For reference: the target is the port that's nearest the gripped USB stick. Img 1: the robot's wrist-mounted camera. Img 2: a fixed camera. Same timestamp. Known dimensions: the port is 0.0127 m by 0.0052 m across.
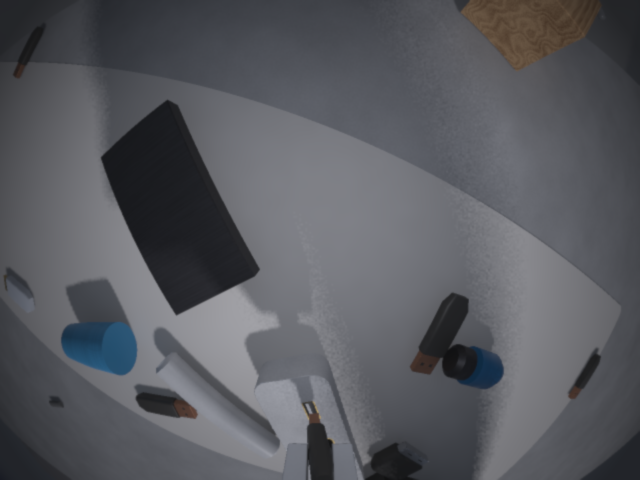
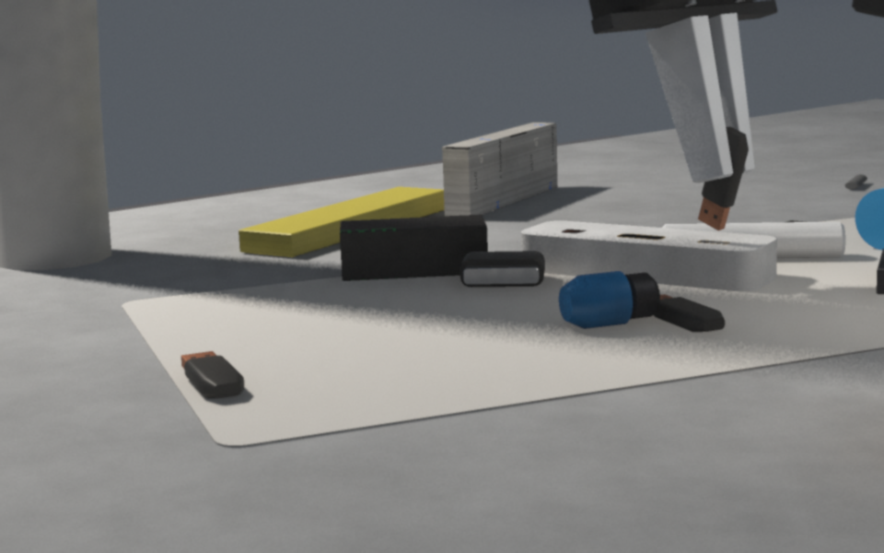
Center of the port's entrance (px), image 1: [311, 411]
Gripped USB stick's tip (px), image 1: [314, 424]
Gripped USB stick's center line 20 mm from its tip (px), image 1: [317, 446]
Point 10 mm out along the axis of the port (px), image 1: [310, 426]
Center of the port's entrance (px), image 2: [713, 242]
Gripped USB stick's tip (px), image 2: [710, 224]
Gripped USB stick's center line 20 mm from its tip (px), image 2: [721, 184]
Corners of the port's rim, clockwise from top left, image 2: [697, 242], [702, 240], [729, 242], [725, 244]
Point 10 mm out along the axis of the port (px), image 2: [713, 219]
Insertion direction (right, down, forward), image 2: [0.04, 0.98, 0.22]
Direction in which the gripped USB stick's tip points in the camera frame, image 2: [-0.13, 0.85, 0.51]
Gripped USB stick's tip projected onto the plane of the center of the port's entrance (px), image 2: [710, 242]
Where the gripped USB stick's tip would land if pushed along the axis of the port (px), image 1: [314, 411]
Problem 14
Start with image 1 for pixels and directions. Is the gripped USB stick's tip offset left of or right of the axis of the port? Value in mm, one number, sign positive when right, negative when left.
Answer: 1.4
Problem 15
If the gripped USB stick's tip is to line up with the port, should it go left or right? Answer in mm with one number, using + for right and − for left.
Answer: -1.4
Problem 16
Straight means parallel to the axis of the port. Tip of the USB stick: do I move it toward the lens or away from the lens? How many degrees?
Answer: Toward the lens, 20°
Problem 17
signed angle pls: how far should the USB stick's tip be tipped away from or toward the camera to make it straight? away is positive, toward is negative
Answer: -20°
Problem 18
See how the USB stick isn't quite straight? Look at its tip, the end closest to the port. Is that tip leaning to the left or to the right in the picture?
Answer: Left
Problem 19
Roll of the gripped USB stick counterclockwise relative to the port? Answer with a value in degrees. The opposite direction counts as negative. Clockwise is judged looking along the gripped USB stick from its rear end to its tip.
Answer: -15
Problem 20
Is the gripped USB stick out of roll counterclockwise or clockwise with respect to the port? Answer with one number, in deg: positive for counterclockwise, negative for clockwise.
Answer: -15
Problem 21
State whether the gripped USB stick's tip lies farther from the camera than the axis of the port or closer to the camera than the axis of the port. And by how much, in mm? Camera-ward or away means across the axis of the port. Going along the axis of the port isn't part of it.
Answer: 0.4 mm farther
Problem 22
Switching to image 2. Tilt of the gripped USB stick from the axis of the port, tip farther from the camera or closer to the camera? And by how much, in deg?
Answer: 17° farther
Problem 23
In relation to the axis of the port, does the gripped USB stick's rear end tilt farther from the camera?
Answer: No
